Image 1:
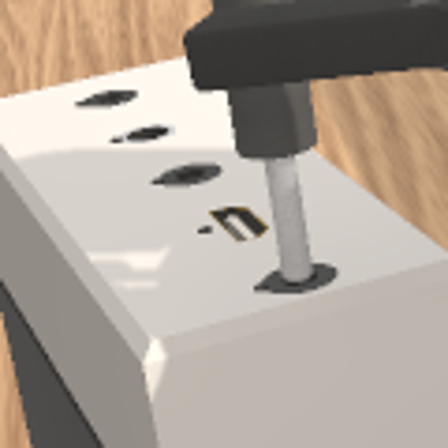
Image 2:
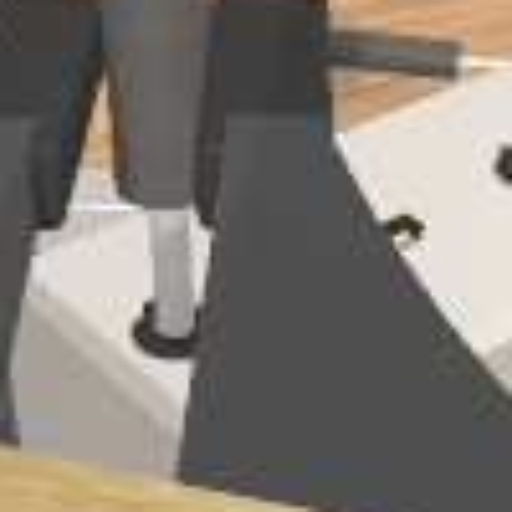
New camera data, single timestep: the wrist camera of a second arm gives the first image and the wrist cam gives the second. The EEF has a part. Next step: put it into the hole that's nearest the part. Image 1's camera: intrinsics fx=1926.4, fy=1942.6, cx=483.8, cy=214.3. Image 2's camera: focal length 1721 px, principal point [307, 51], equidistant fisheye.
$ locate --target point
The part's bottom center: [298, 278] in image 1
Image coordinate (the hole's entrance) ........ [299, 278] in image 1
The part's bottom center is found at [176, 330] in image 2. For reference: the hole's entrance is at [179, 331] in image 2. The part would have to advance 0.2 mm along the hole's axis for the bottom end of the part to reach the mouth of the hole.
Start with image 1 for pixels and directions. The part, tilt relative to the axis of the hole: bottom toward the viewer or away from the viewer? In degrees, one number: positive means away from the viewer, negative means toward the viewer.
0
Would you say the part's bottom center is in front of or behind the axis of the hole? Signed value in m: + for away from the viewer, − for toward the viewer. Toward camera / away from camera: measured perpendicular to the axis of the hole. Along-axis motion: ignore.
-0.0003
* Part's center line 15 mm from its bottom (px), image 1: [281, 168]
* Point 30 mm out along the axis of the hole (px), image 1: [263, 54]
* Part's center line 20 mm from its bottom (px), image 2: [166, 164]
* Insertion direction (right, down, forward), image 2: [0.01, 0.89, 0.46]
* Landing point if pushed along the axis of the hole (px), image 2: [176, 331]
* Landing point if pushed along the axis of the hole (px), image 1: [298, 279]
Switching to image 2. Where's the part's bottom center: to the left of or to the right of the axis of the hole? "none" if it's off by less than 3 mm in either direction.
none
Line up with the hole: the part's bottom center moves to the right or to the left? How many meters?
Right, 0.0003 m
